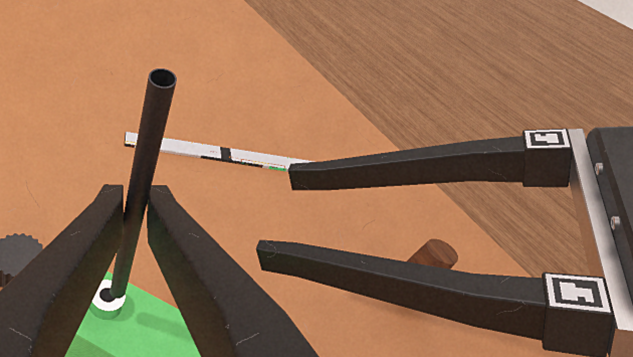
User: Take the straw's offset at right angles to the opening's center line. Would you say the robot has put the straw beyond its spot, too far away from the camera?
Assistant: No

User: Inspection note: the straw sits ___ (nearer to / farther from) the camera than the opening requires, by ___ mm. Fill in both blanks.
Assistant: Nearer to, 4.5 mm

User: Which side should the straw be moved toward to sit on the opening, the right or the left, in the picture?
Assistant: left

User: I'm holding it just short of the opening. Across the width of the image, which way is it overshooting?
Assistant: To the right.

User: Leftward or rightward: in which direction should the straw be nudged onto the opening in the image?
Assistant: Leftward

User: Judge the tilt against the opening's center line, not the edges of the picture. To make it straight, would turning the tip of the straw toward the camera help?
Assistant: Yes

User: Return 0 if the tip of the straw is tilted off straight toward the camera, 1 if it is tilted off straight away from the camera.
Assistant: 1

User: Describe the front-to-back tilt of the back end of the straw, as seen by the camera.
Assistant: Leaning toward the camera
